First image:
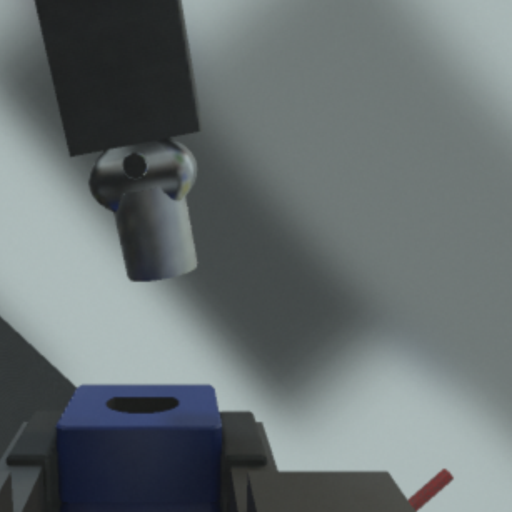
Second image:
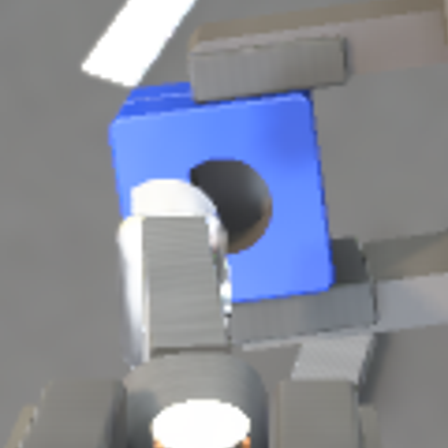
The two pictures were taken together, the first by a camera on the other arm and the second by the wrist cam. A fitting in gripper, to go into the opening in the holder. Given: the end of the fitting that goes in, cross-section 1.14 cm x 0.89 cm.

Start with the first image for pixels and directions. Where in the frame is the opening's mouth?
[142, 402]
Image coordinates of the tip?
[162, 272]
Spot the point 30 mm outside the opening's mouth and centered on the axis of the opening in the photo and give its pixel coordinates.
[140, 209]
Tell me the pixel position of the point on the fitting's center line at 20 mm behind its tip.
[137, 144]
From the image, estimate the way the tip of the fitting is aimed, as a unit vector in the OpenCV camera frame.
[0.19, 0.94, 0.30]
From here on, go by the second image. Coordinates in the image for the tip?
[165, 227]
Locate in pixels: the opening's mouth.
[223, 206]
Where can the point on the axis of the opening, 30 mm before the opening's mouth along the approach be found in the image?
[211, 276]
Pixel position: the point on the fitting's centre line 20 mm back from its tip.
[175, 314]
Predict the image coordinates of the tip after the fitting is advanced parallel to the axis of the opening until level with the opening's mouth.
[177, 185]
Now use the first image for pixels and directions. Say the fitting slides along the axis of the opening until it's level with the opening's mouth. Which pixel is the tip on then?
[163, 394]
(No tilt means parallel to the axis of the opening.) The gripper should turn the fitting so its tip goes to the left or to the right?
So the tip goes to the left.
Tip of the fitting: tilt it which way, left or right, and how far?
10.9° to the left
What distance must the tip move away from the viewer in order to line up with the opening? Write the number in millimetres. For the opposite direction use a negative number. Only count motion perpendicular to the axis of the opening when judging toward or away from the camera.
-4.8
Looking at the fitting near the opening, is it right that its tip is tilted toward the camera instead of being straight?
No
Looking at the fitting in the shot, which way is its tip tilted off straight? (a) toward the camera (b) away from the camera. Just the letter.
b
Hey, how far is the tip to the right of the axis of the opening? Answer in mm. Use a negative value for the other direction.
3.4
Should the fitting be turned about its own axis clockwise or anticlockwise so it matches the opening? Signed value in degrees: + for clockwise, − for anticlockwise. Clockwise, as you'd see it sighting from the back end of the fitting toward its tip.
-7.6
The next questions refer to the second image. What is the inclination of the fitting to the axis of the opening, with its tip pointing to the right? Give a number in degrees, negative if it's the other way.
-6.7
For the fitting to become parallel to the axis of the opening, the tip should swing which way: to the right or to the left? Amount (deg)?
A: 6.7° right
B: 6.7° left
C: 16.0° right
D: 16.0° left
A
